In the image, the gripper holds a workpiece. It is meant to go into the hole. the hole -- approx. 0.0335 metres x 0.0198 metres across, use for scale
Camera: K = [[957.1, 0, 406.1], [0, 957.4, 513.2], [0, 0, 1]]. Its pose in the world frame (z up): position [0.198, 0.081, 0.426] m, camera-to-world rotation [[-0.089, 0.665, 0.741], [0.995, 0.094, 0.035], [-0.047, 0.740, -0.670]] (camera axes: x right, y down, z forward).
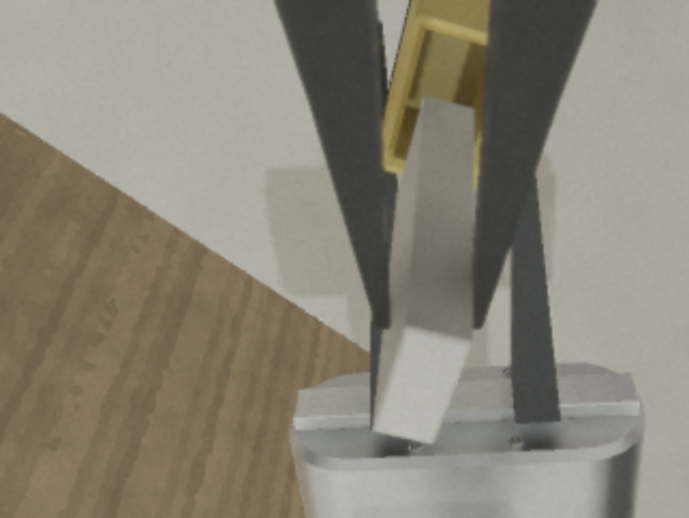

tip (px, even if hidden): [434, 152]
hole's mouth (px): [446, 109]
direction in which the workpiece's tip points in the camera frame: [0.05, -0.75, 0.65]
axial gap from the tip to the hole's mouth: 19 mm
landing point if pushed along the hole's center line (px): [436, 113]
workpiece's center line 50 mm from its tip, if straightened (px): [425, 276]
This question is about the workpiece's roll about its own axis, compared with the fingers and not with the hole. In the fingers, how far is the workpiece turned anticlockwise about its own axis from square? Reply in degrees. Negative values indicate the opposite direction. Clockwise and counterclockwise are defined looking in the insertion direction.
-15
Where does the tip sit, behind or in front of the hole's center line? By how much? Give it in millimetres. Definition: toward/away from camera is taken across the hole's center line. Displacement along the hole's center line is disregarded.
behind, 1 mm
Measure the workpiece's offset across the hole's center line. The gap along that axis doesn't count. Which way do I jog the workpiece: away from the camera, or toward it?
toward
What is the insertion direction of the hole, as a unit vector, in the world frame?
[-0.02, 0.00, -1.00]
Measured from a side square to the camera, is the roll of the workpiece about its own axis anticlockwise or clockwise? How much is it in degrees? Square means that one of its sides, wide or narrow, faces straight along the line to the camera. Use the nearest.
clockwise, 12 degrees
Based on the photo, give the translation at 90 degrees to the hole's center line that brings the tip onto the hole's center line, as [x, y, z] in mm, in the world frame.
[-1.2, 2.2, 0.0]
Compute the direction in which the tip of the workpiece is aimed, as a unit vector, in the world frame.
[-0.02, 0.00, -1.00]
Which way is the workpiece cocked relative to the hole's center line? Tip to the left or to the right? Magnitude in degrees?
0 degrees
